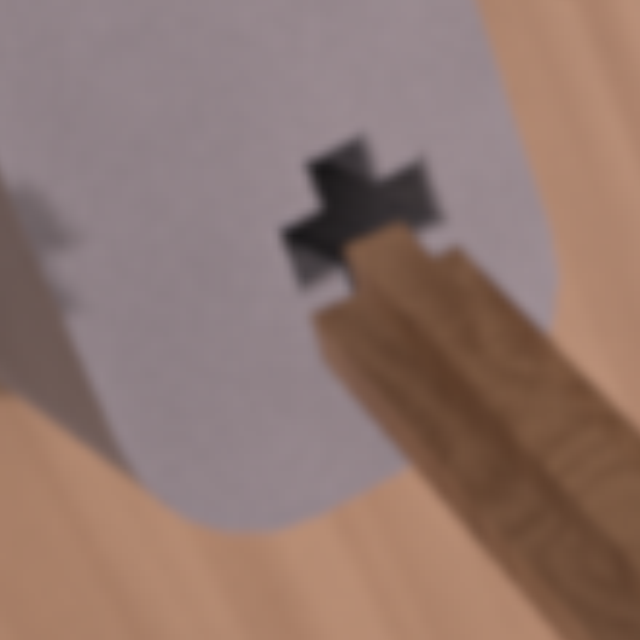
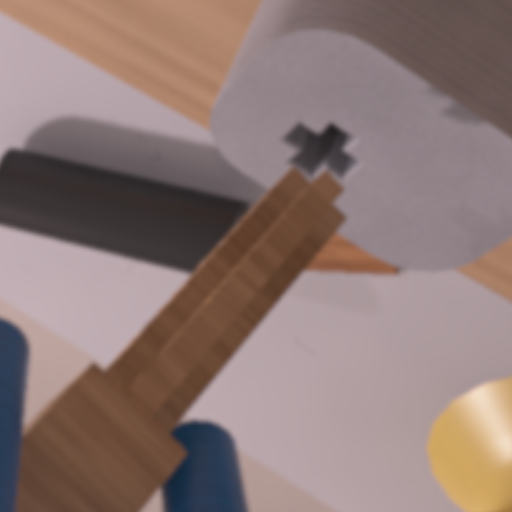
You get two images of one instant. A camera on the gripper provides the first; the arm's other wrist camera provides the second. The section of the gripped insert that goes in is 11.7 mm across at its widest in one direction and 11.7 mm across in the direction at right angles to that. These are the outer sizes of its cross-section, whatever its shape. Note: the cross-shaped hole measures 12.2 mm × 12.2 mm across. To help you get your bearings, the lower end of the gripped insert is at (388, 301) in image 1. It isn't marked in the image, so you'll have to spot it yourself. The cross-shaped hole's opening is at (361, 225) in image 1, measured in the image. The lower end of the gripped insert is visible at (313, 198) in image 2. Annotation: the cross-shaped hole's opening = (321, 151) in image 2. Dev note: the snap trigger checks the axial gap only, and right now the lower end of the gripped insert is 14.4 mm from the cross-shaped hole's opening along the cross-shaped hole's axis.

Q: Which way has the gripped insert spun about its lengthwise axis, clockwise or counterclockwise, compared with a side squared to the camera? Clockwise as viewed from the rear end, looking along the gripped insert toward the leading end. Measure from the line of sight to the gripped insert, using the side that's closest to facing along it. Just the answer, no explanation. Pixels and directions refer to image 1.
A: Clockwise
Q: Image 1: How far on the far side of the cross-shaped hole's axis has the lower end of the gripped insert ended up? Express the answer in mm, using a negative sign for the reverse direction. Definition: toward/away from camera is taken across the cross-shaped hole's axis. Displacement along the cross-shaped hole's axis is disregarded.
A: -3.1
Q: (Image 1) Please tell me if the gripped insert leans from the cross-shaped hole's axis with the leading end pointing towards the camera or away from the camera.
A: Towards
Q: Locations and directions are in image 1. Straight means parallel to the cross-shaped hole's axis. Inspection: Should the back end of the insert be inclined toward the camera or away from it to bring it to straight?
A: The back end should be inclined 9° toward the camera.
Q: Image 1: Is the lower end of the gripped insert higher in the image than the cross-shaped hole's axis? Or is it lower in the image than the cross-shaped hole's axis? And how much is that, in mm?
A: Lower, 4.0 mm
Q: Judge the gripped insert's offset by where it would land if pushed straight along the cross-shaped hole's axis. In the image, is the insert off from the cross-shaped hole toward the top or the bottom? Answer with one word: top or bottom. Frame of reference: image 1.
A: bottom
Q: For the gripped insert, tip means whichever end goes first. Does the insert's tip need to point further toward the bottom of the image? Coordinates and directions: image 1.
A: Yes
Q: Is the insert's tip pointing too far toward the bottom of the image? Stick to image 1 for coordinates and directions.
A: No
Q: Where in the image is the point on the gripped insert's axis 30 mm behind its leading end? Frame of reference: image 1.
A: (599, 531)
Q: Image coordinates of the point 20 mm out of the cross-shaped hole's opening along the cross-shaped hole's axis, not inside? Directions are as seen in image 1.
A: (485, 280)
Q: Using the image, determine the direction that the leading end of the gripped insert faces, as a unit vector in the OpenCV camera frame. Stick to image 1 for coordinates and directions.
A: [-0.48, -0.58, 0.65]
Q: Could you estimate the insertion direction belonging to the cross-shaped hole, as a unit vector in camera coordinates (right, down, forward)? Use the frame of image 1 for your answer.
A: [-0.49, -0.34, 0.80]
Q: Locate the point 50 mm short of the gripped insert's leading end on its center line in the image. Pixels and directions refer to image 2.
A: (148, 387)
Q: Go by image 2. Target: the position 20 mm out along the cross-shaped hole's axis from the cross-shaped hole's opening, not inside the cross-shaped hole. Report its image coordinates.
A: (287, 239)
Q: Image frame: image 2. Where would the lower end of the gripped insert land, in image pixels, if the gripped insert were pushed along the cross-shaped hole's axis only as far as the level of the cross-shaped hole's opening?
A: (337, 134)
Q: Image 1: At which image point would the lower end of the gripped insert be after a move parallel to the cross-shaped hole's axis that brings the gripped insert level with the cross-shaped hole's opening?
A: (304, 259)
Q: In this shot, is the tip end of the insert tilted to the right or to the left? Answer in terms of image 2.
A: It's tilted to the right.
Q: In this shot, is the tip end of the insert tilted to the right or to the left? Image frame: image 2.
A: It's tilted to the right.
